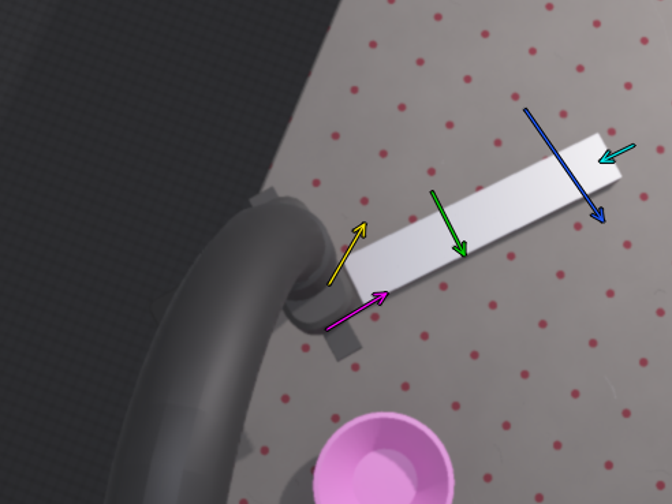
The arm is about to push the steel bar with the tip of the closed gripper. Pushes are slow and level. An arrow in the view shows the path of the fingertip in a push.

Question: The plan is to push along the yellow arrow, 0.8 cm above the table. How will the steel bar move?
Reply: It slides, and turns clockwise by about 10° (seen from above).
